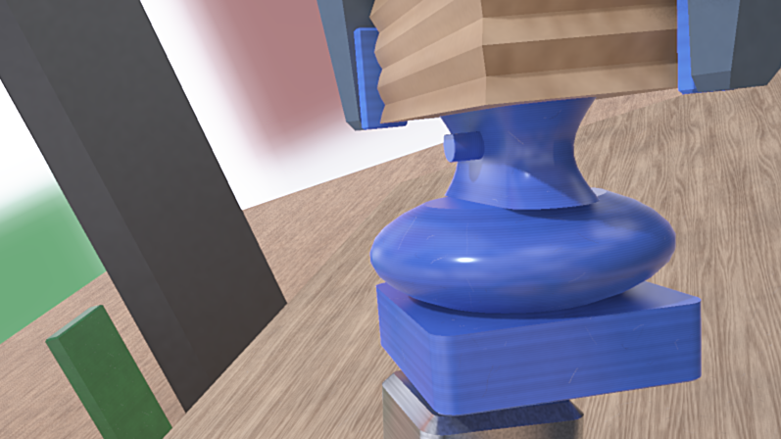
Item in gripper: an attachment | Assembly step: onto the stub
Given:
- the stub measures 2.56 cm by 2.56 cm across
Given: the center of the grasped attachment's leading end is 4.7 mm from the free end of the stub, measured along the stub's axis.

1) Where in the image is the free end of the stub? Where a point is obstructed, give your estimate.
(475, 385)
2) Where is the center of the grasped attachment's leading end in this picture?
(520, 358)
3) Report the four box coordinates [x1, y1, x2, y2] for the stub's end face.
[391, 359, 573, 417]
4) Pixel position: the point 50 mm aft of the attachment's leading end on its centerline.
(503, 26)
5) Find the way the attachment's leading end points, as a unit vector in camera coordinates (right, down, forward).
[0.10, 0.98, 0.17]
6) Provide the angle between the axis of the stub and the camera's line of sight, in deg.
70.6°
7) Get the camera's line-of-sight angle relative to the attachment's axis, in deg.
71.9°
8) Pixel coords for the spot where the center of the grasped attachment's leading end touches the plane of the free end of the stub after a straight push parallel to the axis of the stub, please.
(520, 387)
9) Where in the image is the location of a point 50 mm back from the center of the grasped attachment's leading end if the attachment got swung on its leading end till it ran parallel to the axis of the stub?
(524, 25)
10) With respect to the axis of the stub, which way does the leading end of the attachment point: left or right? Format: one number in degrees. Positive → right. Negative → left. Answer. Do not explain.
3.3
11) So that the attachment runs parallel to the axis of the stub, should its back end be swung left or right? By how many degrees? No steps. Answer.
Right, 3.3°
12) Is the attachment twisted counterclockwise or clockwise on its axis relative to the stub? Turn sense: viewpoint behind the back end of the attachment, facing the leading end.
Clockwise
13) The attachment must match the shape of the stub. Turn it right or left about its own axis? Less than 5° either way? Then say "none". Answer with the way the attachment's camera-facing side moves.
none
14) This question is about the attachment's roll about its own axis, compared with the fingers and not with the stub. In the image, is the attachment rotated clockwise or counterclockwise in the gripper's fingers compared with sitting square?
clockwise
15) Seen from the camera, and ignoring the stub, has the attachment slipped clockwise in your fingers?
Yes
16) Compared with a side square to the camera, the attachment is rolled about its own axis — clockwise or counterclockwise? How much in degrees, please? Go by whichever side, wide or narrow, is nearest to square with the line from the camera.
Counterclockwise, 22.2°
